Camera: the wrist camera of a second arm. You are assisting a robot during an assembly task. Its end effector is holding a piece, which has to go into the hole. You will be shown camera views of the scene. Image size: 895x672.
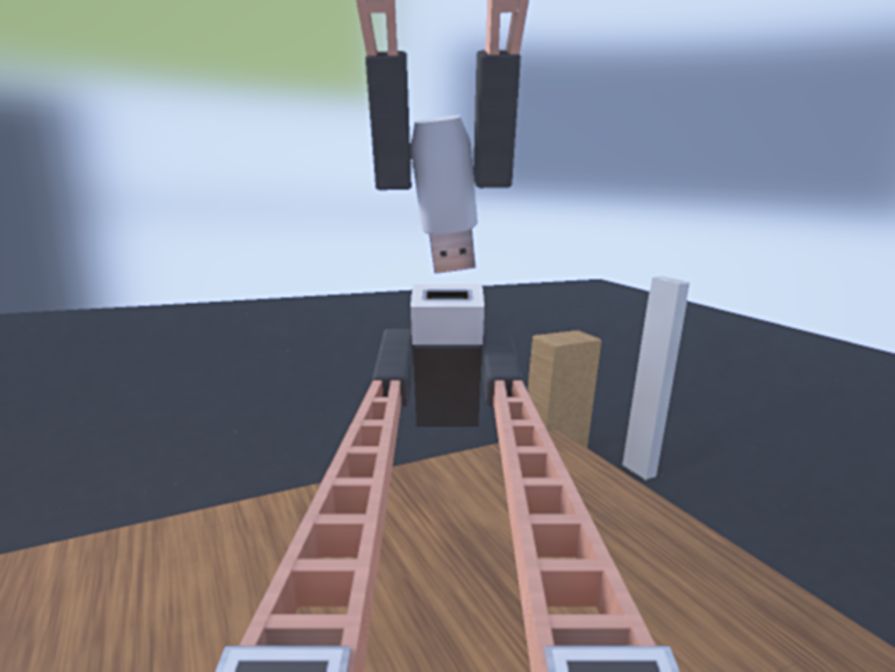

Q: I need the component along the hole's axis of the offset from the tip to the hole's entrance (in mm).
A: 8.9

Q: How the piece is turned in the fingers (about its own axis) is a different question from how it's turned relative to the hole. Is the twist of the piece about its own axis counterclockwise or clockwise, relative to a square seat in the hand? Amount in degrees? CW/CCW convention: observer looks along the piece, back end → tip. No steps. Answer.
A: 0 degrees

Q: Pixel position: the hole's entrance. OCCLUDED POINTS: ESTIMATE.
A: [447, 295]

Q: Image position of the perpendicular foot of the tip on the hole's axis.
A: [447, 267]

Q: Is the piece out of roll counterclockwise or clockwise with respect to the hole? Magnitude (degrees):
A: 4 degrees counterclockwise

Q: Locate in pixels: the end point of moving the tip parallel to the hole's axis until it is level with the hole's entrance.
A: [454, 296]

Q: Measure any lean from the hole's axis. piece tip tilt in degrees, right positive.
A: 7

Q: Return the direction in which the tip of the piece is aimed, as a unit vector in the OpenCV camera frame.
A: [0.12, 0.87, 0.48]

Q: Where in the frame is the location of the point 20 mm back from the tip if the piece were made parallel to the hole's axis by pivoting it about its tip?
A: [455, 200]

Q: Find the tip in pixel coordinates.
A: [454, 268]

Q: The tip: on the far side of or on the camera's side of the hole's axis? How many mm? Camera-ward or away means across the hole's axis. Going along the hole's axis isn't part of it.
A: 0.7 mm to the camera's side

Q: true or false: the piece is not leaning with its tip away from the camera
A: true

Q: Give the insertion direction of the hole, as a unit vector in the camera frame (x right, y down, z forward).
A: [0.00, 0.82, 0.57]

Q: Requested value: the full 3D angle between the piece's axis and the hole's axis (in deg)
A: 9
